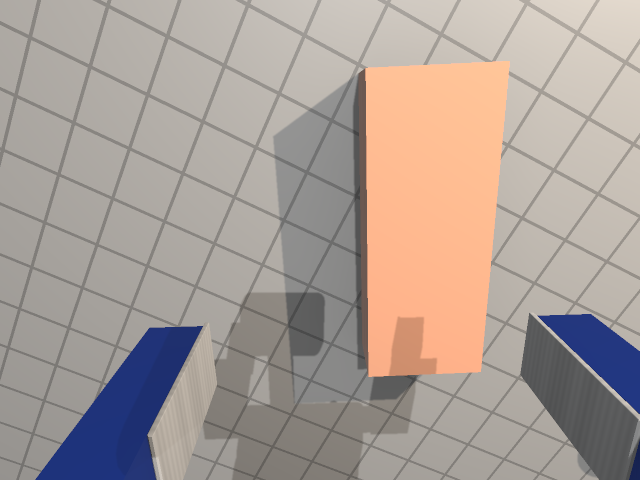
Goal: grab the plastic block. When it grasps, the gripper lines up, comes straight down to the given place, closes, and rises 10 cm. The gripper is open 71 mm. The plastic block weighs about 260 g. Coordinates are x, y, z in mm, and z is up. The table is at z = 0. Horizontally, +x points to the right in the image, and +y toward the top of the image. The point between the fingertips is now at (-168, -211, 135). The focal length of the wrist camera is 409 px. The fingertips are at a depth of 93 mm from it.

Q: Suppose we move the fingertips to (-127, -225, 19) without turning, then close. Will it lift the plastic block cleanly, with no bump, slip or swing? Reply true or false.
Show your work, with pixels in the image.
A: Open fingertips: (351, 245) and (491, 240)
Their height above the table: 19 mm
Way in: clear.
The fingers overlap it by 13 mm from their tips.
Width at the pads: 59 mm
Once gripped, the pads press on it head-on.
Weight: about 260 g
Center of mass: (422, 228), 7 mm horizontally from the middle of where it's gripped
The pads can hold that.
Answer: true

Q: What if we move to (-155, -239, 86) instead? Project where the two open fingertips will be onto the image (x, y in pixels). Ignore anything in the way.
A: (286, 342) and (482, 336)

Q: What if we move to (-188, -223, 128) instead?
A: (142, 378) and (423, 369)
